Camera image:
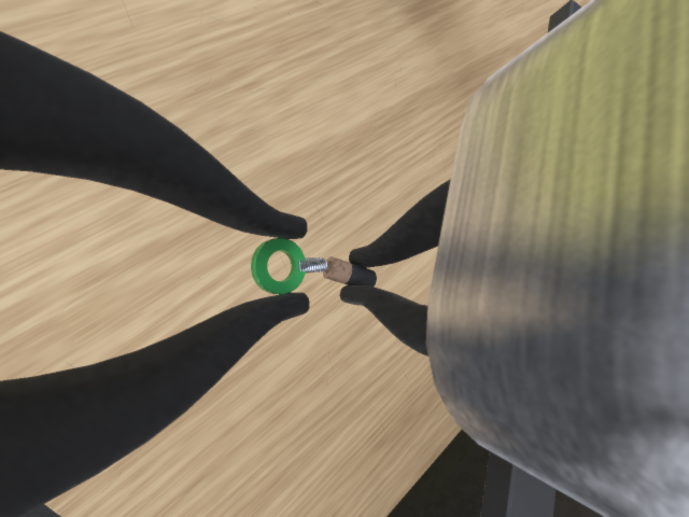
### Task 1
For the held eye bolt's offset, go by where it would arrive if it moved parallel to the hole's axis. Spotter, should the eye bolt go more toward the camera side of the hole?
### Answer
No

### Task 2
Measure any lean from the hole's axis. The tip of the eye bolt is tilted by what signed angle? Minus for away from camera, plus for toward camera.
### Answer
-12°

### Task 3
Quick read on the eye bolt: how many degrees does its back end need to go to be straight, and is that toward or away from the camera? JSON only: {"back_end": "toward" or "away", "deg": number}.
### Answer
{"back_end": "away", "deg": 12}

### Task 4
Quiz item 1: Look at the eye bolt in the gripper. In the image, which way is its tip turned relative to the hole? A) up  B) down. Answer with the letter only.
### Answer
A

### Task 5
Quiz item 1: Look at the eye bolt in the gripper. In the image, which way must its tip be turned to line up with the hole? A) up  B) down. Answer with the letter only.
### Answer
B
